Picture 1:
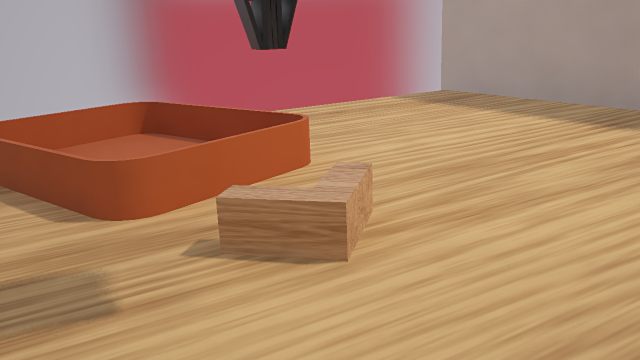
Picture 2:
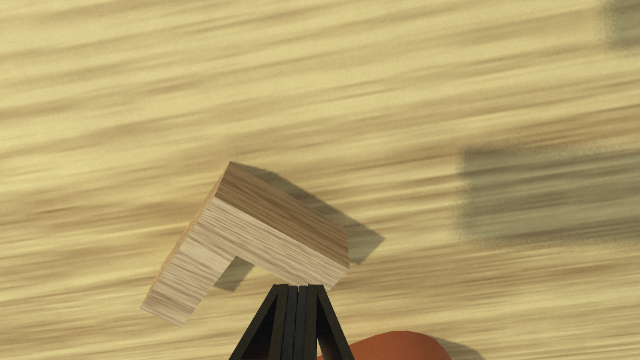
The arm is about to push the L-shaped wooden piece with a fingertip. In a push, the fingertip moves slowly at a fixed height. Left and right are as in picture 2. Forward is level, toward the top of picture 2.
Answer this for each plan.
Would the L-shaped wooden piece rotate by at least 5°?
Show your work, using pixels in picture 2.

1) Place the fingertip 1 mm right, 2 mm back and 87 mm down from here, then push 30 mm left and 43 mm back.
Center of mass: (237, 244)
Path: (312, 154) to (251, 234)
Looking along the push, its line passes 1 mm right of the center of mass.
That leaves almost no lever to turn it.
Answer: No.
